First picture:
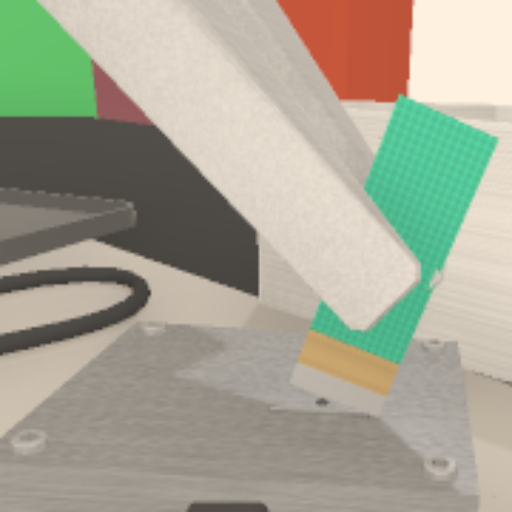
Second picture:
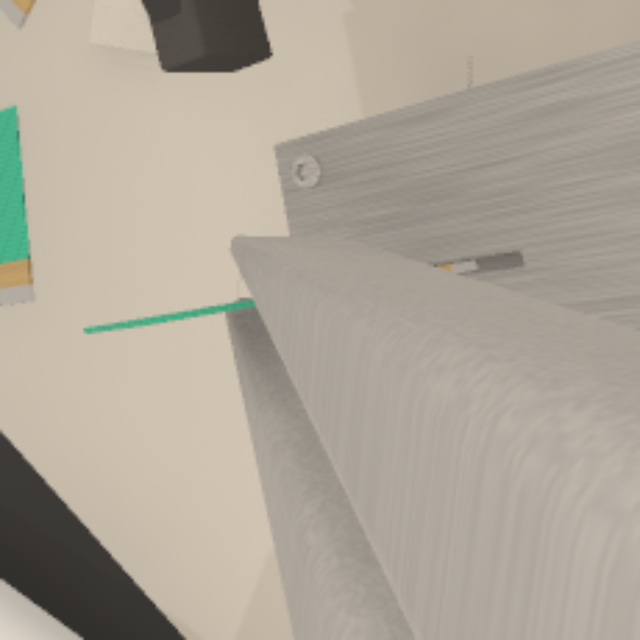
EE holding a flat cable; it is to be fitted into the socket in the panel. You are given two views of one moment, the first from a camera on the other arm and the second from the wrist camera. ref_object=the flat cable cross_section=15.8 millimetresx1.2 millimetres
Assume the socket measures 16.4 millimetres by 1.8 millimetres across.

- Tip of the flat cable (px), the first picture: x=333, y=399
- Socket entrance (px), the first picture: x=319, y=413
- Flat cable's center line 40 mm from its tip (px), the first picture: x=428, y=167
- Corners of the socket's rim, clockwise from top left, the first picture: x=271, y=407, x=367, y=413, x=367, y=418, x=269, y=412
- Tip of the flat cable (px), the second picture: x=432, y=271
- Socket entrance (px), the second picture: x=460, y=267
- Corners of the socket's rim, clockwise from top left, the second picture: x=402, y=270, x=519, y=251, x=522, y=265, x=405, y=283
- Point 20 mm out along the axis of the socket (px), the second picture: x=377, y=272
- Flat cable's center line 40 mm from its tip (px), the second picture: x=169, y=317
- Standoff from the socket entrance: 2.7 mm
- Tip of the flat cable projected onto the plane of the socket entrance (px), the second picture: x=442, y=271
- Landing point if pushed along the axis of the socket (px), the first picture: x=333, y=413
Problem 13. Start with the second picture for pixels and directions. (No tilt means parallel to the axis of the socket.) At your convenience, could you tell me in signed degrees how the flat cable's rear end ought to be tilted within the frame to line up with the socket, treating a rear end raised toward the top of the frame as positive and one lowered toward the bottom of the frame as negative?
+5°
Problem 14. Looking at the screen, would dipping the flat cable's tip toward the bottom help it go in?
Yes
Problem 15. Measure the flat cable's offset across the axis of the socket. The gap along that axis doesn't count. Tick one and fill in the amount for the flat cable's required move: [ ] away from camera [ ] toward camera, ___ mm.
Toward camera, 2.4 mm
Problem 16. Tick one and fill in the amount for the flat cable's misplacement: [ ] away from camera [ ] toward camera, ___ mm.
Away from camera, 2.4 mm
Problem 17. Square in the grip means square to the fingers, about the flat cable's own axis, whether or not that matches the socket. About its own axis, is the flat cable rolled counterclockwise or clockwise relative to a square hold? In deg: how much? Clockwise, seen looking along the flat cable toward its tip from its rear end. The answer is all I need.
Counterclockwise, 27 degrees
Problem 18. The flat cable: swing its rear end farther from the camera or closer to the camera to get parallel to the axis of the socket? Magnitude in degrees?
Closer, 19 degrees
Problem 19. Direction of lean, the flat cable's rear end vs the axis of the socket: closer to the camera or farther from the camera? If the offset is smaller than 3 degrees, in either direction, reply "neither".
Farther
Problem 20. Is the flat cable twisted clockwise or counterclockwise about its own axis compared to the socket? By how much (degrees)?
0 degrees
